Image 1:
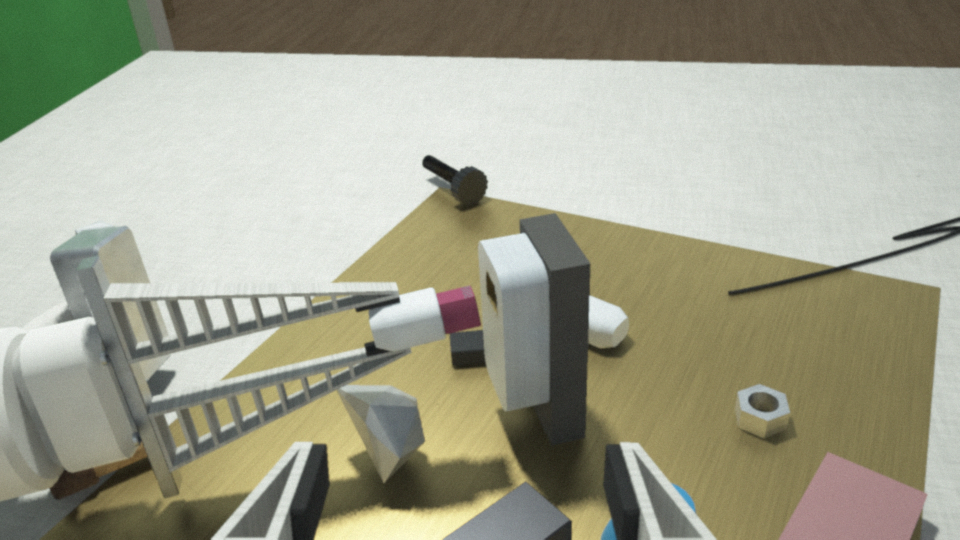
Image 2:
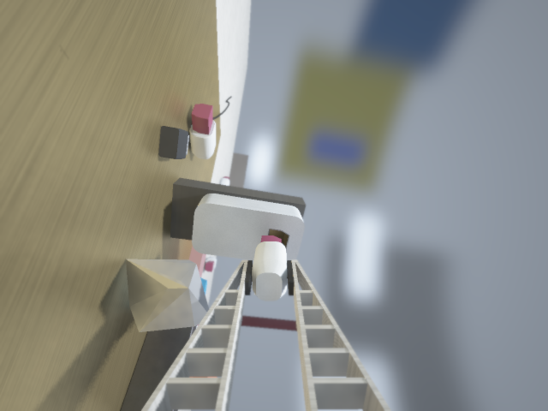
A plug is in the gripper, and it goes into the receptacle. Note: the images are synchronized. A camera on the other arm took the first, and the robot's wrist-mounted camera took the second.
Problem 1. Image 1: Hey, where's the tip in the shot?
(475, 304)

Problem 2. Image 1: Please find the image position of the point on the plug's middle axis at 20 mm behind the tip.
(424, 316)

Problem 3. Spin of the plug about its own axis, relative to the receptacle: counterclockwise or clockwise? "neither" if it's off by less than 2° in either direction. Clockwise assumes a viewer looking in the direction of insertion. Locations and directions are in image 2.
counterclockwise

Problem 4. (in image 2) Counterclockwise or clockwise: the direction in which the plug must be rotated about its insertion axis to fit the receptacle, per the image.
clockwise

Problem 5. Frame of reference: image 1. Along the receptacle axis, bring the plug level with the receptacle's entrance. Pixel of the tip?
(492, 300)

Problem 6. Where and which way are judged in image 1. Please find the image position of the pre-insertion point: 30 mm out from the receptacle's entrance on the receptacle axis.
(414, 306)

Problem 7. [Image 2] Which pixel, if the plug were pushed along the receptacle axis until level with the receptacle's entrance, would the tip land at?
(271, 241)

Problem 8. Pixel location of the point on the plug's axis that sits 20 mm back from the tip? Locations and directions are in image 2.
(270, 263)

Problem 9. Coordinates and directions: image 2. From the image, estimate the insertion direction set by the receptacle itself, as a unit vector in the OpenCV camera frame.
[-0.06, -0.37, 0.93]

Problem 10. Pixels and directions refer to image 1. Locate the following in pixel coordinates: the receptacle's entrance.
(491, 291)

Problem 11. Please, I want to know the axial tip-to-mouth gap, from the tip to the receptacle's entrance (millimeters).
6.6

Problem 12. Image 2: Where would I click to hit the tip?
(271, 246)

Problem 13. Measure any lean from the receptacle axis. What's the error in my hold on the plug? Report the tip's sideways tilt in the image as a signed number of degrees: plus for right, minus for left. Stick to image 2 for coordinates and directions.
4.3°

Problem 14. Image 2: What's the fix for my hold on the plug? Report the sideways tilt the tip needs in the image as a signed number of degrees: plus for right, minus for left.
-4.3°

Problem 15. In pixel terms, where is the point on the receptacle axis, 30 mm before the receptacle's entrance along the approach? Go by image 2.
(281, 270)

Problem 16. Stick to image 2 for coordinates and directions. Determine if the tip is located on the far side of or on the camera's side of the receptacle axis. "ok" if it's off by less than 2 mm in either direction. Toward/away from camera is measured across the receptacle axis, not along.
ok

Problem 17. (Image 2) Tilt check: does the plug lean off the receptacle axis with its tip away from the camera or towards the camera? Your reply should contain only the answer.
away

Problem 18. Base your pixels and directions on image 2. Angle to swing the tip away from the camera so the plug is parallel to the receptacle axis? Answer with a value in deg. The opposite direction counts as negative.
-4.4

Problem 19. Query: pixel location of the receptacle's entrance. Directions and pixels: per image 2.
(277, 241)
